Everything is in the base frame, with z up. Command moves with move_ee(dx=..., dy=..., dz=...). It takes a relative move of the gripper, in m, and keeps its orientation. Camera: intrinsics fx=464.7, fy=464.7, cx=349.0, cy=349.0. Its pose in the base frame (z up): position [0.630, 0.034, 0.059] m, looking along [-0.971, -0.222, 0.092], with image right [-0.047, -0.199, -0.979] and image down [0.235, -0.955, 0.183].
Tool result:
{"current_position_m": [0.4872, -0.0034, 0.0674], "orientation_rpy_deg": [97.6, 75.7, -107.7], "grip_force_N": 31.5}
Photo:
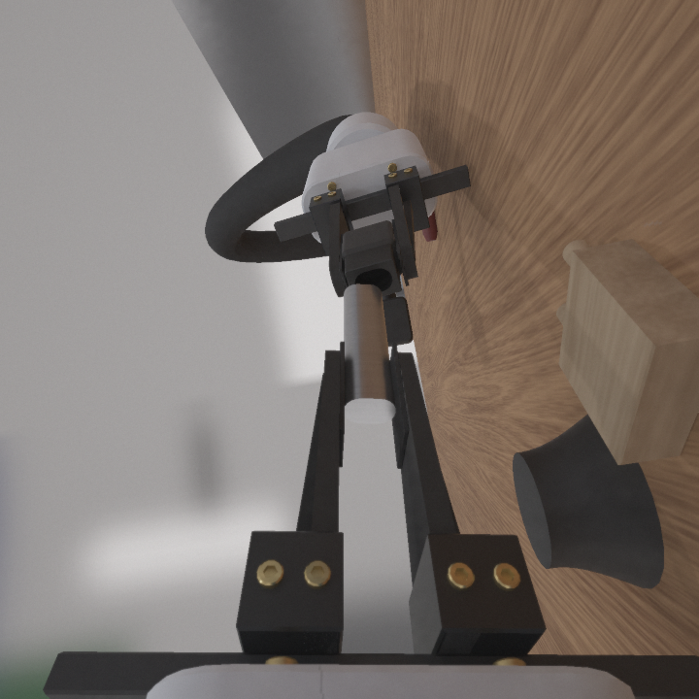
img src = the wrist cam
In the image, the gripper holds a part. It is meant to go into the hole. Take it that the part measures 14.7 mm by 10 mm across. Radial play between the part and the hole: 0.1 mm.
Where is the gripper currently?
[0.4872, -0.0034, 0.0674]
